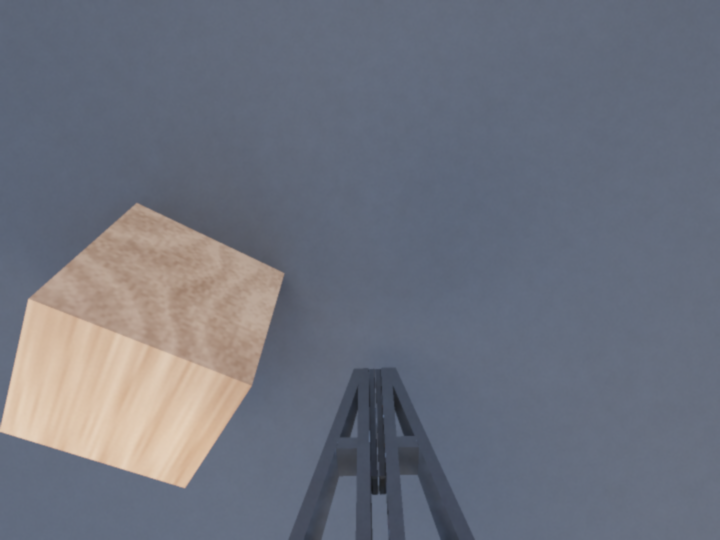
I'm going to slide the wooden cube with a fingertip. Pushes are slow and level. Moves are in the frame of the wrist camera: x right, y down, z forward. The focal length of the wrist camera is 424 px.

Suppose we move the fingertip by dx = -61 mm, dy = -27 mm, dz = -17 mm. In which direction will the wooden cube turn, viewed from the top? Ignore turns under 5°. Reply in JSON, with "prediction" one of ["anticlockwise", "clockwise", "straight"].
{"prediction": "anticlockwise"}

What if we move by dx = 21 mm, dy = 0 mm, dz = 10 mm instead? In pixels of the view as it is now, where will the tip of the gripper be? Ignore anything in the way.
(436, 369)
